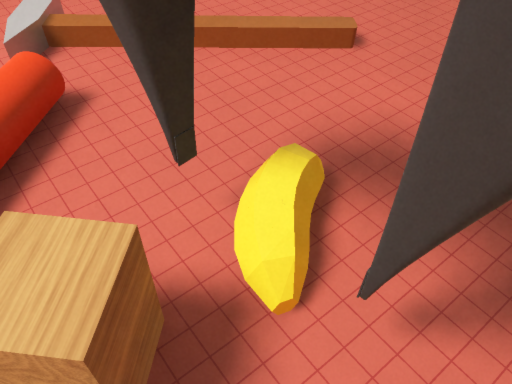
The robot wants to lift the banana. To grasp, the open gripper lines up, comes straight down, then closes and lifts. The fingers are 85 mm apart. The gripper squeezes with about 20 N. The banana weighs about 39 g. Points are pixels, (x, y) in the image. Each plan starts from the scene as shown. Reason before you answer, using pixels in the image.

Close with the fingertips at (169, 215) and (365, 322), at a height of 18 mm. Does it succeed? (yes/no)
Way in: clear.
The fingers overlap it by 6 mm from their tips.
They meet a corner or a slope.
That's too steep for friction to hold.
Answer: no

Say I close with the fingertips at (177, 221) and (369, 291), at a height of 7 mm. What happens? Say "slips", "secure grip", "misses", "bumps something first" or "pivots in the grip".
Way in: clear.
The fingers overlap it by 20 mm from their tips.
Width at the pads: 34 mm
Once gripped, the pads press on it about 10° from head-on.
Weight: about 39 g
Center of mass: (280, 208), 21 mm horizontally from the middle of where it's gripped
The pads can hold that.
Answer: secure grip
